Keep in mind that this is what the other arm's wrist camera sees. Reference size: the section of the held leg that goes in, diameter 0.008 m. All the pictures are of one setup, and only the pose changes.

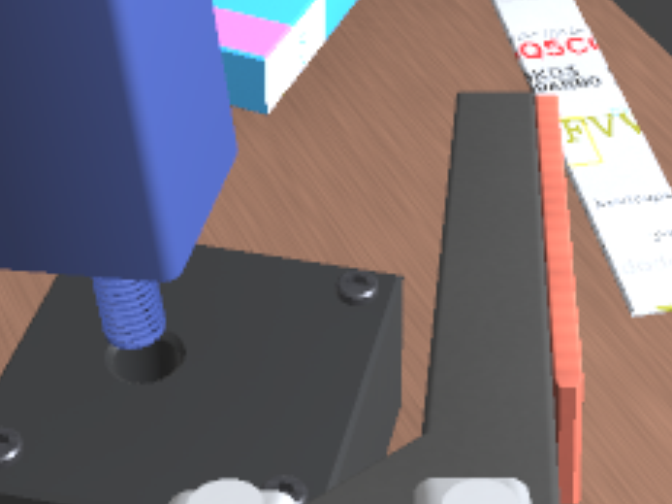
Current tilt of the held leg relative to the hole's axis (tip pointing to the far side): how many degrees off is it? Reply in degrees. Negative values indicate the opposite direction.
-1
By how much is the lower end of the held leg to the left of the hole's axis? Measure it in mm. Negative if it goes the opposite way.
1
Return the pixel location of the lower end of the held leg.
x=135, y=329
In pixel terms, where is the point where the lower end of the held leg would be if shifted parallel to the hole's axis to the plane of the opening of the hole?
x=139, y=382

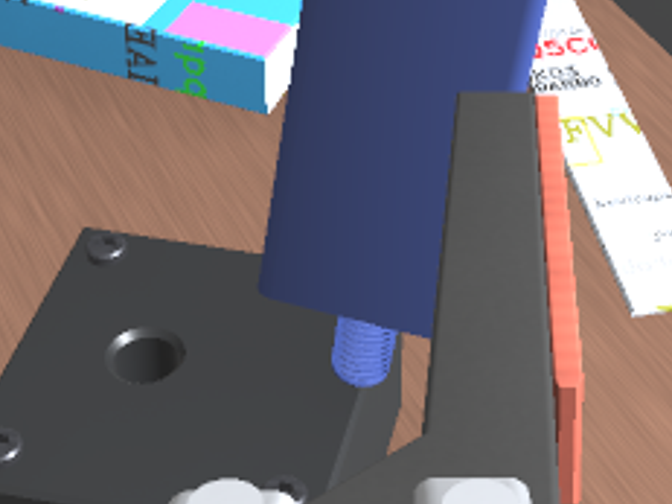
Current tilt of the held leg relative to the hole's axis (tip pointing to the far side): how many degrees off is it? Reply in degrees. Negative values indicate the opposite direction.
3
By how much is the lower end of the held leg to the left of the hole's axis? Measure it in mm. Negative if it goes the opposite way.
-28
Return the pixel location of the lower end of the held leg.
x=359, y=366
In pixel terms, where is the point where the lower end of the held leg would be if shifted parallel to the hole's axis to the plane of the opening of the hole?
x=359, y=376

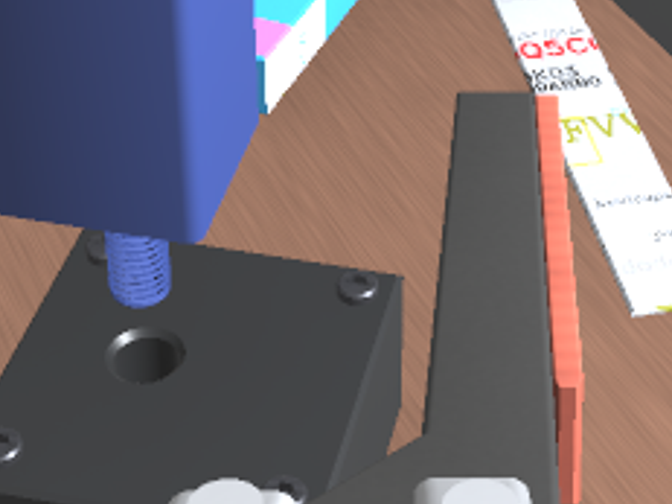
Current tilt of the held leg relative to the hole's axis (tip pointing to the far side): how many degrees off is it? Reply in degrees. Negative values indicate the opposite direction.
0
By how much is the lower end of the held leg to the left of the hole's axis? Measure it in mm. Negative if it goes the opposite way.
0
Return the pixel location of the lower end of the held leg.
x=140, y=288
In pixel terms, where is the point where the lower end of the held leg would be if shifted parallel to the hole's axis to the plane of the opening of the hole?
x=145, y=355

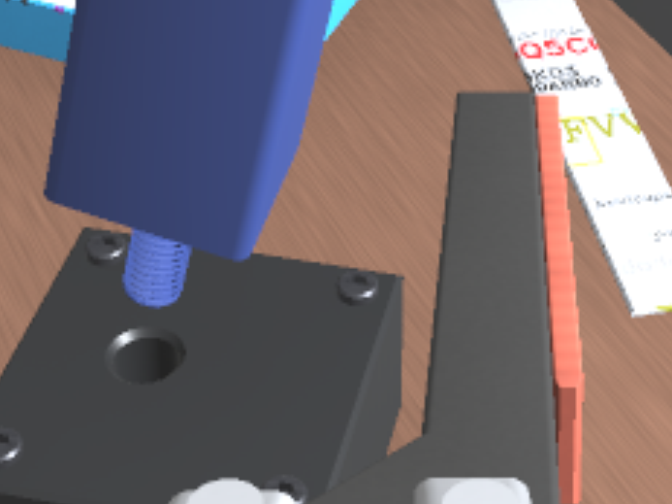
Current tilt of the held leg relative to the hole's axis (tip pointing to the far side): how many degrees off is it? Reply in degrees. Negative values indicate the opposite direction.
3
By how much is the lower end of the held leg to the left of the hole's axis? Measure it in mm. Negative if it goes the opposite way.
-1
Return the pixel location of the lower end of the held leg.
x=152, y=287
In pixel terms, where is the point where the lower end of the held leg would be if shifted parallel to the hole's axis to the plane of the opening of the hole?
x=156, y=343

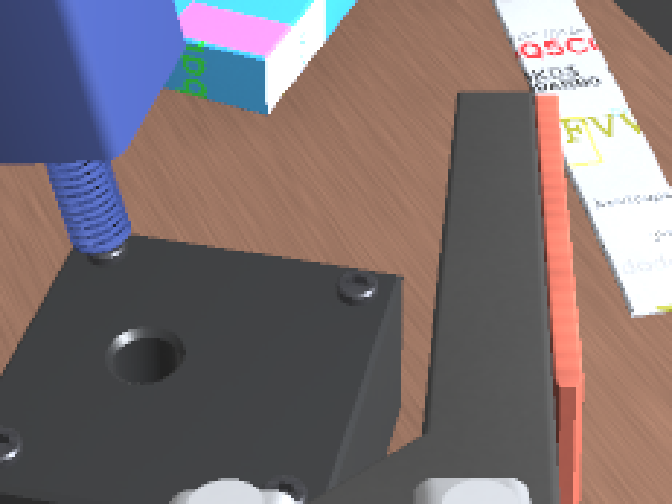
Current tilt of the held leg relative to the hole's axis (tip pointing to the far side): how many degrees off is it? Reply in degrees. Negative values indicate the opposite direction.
-6
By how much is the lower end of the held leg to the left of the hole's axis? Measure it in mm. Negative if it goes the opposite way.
4
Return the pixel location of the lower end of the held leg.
x=101, y=236
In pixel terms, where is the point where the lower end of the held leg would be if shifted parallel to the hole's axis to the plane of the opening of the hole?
x=112, y=353

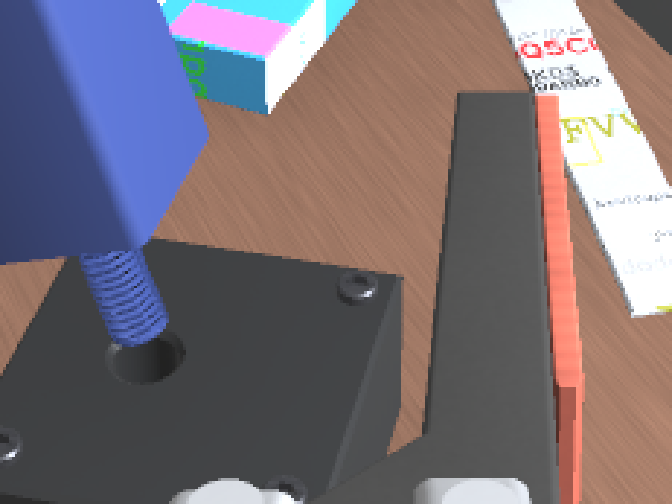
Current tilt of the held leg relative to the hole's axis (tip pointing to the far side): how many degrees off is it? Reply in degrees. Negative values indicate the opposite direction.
-11
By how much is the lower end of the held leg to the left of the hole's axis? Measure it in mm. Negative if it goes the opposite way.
0
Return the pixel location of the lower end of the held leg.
x=140, y=329
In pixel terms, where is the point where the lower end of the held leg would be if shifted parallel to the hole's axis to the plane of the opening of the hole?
x=142, y=362
